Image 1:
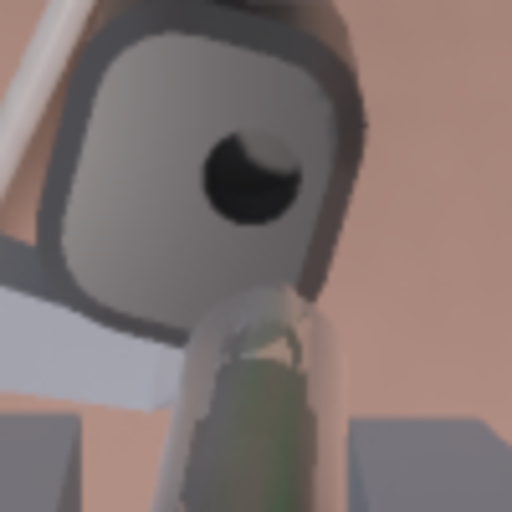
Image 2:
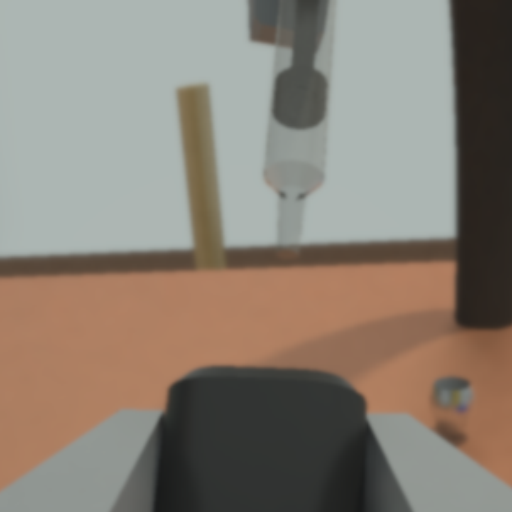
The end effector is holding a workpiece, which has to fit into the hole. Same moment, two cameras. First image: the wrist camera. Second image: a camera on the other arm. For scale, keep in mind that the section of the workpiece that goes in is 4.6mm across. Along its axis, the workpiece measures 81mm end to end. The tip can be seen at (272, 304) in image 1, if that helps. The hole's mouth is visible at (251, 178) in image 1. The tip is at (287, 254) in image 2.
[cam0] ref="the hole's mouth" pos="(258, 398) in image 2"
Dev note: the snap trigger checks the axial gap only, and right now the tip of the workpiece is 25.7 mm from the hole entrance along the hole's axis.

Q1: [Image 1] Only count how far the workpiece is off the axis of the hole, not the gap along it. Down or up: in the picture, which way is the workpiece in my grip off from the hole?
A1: down

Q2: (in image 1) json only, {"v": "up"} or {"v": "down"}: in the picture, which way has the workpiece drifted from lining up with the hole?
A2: {"v": "down"}

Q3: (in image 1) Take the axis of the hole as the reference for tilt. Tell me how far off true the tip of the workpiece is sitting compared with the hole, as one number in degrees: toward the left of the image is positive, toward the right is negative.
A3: -2°

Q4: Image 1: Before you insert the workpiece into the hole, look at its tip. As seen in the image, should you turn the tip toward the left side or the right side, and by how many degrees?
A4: The left side, 2 degrees

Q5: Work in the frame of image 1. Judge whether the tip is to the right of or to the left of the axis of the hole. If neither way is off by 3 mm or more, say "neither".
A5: neither

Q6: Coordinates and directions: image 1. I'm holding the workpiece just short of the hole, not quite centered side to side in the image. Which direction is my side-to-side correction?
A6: Leftward.
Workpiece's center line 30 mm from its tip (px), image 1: (254, 450)
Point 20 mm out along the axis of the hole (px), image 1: (249, 241)
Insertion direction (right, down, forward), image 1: [0.04, -0.29, 0.96]
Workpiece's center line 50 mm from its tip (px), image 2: (307, 4)
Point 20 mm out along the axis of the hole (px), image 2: (268, 278)
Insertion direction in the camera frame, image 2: [-0.08, 0.95, -0.31]
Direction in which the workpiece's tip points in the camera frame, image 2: [-0.09, 0.96, -0.27]
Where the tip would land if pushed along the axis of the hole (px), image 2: (276, 403)
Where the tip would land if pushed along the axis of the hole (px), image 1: (271, 215)

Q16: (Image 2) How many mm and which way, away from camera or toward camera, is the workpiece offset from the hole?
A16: 2.1 mm away from the camera.

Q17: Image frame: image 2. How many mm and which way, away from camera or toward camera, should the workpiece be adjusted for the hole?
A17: 2.1 mm toward the camera.

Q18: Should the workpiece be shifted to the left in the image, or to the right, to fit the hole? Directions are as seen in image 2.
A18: It should be shifted to the left.

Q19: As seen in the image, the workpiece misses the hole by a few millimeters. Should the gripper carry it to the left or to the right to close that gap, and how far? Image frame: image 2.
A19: To the left, 2.7 mm
